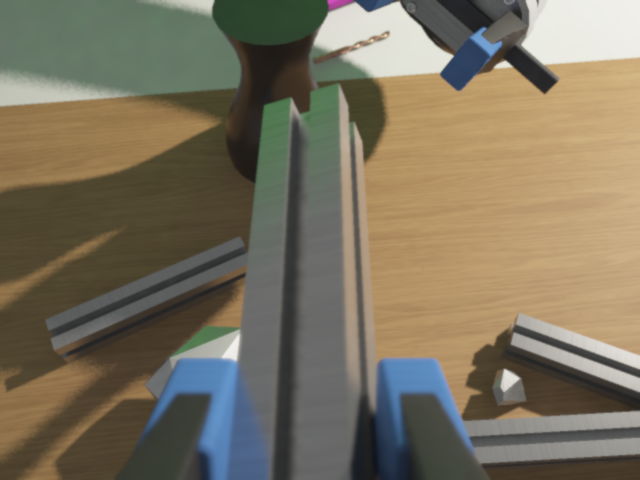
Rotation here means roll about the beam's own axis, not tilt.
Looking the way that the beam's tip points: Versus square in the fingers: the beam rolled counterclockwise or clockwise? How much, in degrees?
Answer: counterclockwise, 20°
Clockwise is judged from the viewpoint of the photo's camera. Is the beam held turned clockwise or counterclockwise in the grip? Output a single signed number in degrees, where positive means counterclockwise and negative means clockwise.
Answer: +20
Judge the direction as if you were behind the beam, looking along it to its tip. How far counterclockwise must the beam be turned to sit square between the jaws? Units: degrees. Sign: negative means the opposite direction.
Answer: -20
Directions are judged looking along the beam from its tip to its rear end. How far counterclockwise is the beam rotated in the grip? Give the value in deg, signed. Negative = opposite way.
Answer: -20
